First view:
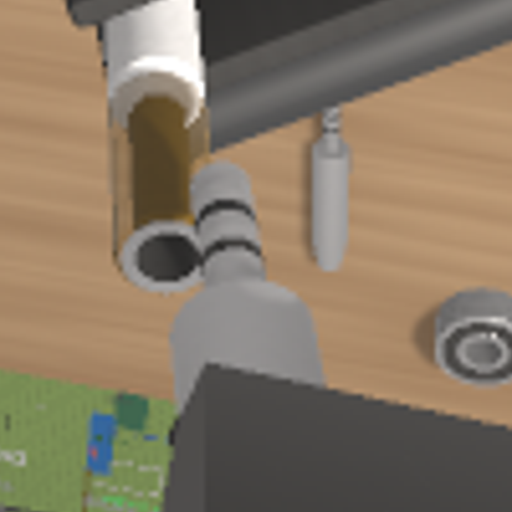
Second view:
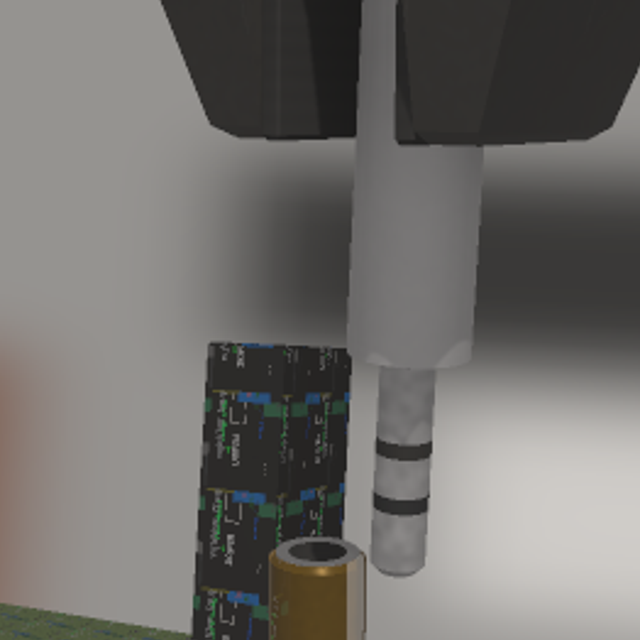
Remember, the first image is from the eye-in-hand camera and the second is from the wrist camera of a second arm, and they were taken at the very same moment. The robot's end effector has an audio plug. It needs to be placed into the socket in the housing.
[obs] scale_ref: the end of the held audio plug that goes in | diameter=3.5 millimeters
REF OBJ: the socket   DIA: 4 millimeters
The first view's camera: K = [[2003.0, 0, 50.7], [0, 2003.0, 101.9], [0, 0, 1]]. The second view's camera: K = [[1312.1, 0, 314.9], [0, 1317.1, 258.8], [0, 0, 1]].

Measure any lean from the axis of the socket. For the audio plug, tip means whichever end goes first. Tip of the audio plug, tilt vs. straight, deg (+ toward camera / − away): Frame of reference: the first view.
-2°

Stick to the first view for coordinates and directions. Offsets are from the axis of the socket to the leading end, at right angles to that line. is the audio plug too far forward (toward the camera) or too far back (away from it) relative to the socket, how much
too far forward, 6 mm

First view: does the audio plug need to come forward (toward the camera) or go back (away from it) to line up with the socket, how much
back, 6 mm

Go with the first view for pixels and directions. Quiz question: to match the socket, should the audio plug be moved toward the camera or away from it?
Away from it

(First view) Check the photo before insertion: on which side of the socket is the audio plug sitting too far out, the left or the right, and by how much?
The right, 3 mm

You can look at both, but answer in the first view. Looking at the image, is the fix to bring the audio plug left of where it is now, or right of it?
The fix is to bring it left.
